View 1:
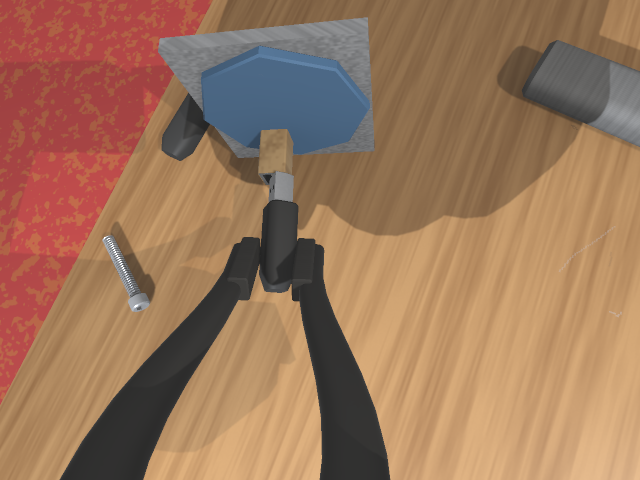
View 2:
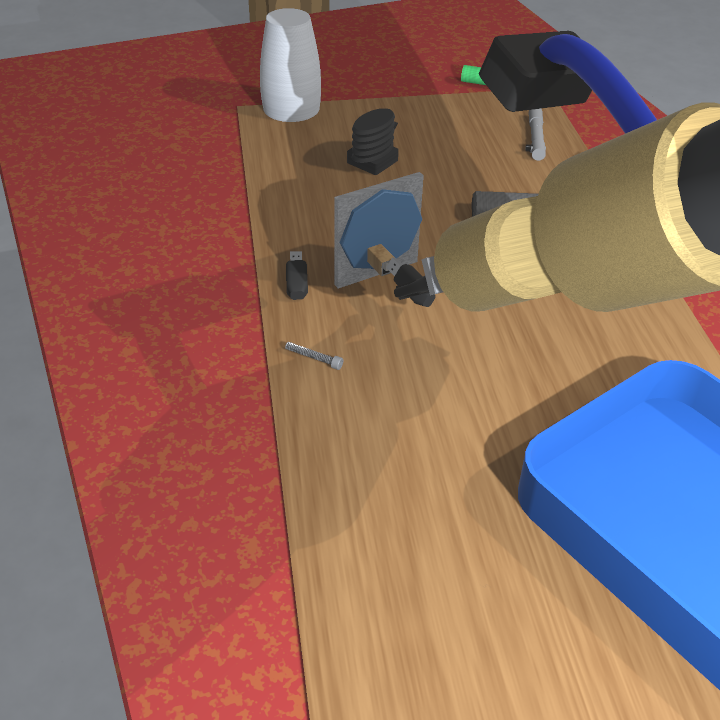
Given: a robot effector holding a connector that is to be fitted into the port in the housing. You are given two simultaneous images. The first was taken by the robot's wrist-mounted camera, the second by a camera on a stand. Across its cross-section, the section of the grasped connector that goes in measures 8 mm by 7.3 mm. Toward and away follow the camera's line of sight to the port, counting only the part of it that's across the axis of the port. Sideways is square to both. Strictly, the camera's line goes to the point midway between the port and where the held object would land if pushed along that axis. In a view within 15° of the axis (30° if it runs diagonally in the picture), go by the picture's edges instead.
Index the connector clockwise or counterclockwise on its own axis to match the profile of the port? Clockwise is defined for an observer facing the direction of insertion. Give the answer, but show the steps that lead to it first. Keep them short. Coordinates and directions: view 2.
Across its tip, its midline runs from (390, 268) to (396, 258)
Matched to the port, that would run from (392, 268) to (393, 258)
So it's rolled about 32° clockwise
Answer: counterclockwise

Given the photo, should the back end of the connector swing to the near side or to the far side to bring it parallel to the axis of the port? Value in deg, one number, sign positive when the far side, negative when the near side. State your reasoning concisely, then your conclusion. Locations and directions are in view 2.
If it were straight, the connector would be seen about 48° from end-on
It's seen about 48° from end-on
Its back end leans 48 - 48 = 0°
Answer: 0

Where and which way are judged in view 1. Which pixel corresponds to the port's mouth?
(275, 178)

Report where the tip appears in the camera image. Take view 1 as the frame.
(282, 176)

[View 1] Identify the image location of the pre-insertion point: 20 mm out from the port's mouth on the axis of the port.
(272, 228)

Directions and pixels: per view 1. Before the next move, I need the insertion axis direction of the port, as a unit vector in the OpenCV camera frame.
[0.03, -0.97, 0.25]

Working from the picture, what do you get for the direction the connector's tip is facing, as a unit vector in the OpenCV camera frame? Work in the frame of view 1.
[0.03, -0.97, 0.25]

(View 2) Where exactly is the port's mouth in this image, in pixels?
(388, 267)

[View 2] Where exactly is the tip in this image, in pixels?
(393, 263)

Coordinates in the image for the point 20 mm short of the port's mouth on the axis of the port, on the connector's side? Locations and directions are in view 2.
(404, 284)

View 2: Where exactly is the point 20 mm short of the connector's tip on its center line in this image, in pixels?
(409, 280)

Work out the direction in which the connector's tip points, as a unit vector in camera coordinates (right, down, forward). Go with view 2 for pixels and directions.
[-0.49, -0.60, 0.63]

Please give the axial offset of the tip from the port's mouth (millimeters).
0.2 mm

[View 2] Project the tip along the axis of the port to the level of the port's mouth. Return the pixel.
(392, 263)

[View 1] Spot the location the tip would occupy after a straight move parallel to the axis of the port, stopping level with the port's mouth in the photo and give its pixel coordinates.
(282, 176)
